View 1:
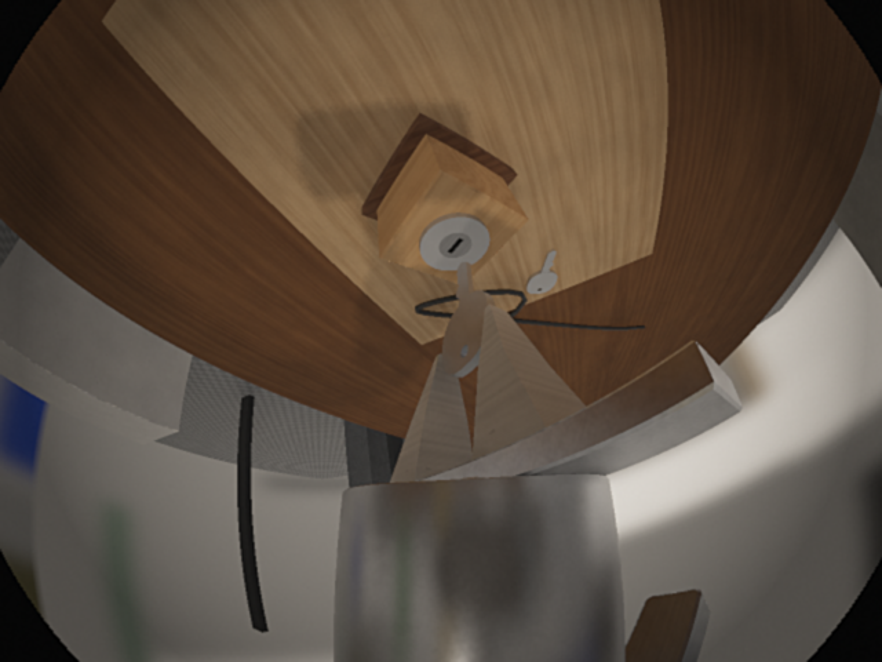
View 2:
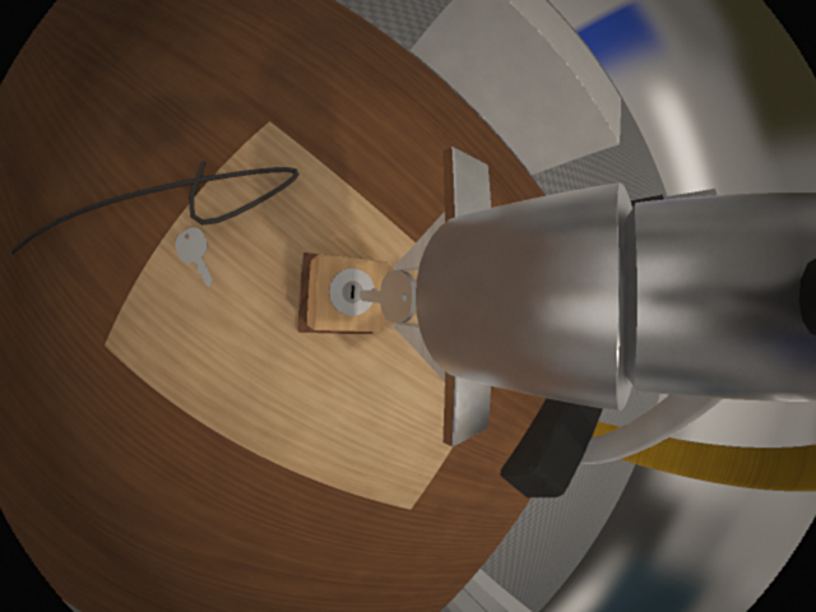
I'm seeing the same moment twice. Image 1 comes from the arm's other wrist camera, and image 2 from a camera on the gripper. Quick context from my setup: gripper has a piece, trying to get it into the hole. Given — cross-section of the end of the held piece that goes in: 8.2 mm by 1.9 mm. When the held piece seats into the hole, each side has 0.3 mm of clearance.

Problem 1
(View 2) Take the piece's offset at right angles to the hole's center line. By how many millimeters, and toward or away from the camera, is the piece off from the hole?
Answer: 1.0 mm away from the camera.
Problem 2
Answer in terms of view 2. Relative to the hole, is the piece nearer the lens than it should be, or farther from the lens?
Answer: Farther
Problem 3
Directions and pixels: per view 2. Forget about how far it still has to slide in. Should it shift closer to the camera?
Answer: Yes
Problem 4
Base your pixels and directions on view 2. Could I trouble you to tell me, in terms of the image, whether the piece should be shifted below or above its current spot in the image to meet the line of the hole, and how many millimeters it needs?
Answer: Above, 1.3 mm
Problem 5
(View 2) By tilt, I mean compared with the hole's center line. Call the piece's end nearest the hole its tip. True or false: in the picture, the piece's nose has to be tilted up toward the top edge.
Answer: False
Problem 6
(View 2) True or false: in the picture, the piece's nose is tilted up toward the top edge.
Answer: True
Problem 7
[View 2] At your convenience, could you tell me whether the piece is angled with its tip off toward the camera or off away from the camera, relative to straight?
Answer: Toward
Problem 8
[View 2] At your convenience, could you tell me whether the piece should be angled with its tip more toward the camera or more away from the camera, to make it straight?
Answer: Away
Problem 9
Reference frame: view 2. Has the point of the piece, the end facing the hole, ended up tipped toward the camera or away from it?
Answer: Toward the camera
